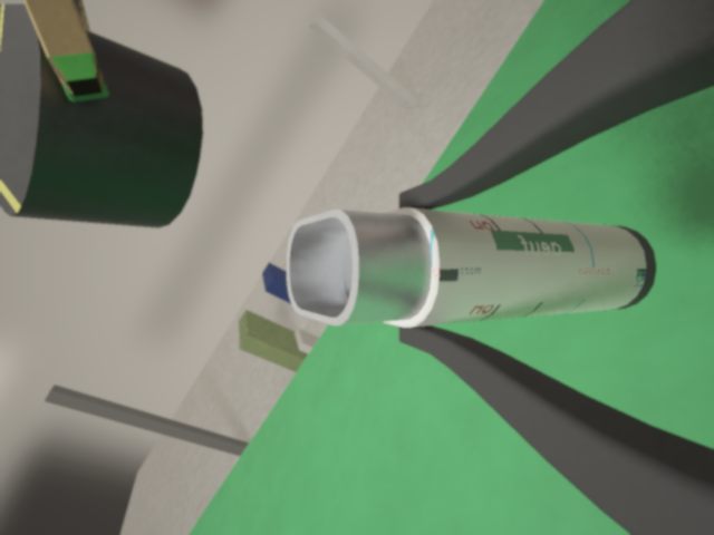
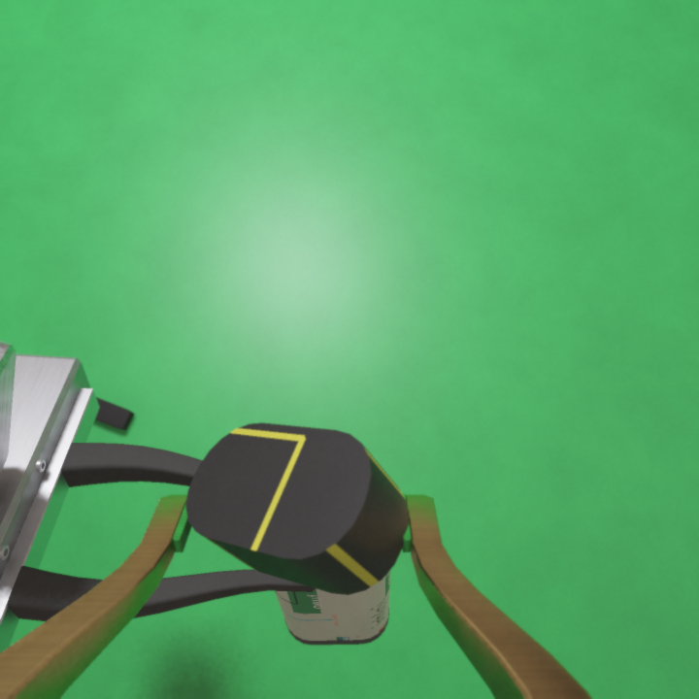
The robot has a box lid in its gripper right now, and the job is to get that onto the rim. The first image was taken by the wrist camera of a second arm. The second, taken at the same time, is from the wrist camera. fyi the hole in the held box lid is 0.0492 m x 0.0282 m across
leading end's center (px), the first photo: [140, 138]
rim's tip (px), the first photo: [315, 267]
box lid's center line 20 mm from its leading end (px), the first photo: [24, 109]
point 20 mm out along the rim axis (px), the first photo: [237, 267]
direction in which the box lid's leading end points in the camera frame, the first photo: [0.62, 0.00, 0.78]
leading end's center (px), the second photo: [317, 522]
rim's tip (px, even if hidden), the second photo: [320, 499]
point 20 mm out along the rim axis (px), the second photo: [315, 470]
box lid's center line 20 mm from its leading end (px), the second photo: [279, 489]
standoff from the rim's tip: 40 mm
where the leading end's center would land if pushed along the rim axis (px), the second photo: [327, 580]
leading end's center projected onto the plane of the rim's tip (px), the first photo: [310, 161]

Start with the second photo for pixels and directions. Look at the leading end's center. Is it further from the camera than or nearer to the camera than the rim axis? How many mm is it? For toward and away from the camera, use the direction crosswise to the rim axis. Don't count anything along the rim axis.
nearer, 29 mm

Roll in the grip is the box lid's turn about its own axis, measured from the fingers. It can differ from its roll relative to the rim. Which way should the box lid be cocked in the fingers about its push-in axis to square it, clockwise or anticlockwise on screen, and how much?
anticlockwise, 22.1°

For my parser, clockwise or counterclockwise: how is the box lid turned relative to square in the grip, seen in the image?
clockwise

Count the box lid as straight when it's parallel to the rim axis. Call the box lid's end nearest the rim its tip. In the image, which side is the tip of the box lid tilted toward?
Right

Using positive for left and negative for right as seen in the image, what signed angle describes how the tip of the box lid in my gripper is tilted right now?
-23.2°

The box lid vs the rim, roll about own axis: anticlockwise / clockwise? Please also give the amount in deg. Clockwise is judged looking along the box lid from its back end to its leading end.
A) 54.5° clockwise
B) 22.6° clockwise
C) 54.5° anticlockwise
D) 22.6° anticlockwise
B

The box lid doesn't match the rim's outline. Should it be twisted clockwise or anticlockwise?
anticlockwise

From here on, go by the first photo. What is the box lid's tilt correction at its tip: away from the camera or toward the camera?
The tip needs 23.3° toward the camera.

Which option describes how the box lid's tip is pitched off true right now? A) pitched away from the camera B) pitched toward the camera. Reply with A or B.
A
